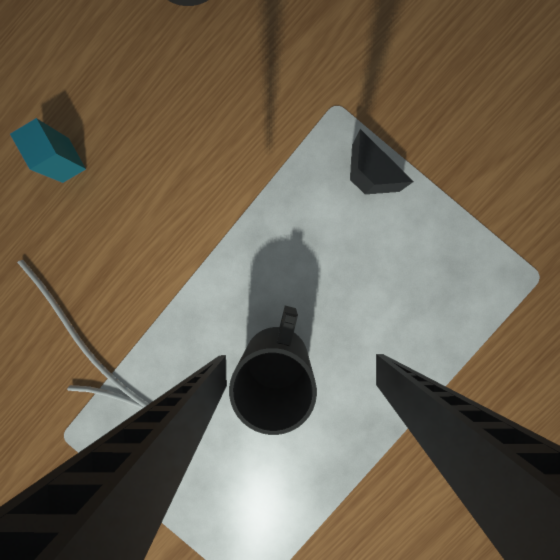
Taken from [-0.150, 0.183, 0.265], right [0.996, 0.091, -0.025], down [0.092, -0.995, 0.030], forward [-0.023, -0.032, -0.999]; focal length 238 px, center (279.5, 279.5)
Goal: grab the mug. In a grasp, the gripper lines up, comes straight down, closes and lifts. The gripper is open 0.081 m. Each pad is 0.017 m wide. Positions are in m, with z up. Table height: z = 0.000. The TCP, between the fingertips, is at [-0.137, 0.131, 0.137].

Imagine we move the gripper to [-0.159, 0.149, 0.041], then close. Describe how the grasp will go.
It's held firmly, and lifts cleanly.
